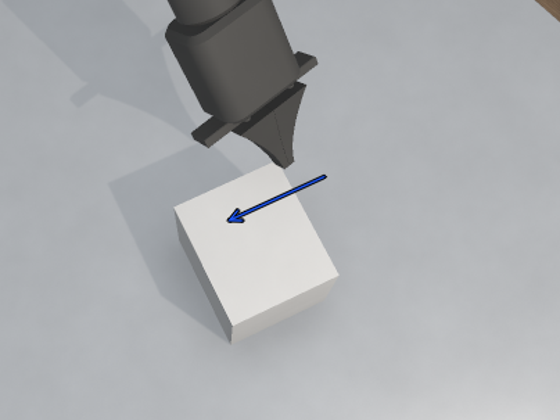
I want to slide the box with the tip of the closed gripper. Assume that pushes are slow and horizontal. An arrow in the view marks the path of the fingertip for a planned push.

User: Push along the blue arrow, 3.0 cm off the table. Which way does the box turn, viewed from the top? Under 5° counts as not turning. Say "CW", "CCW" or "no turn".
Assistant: CCW
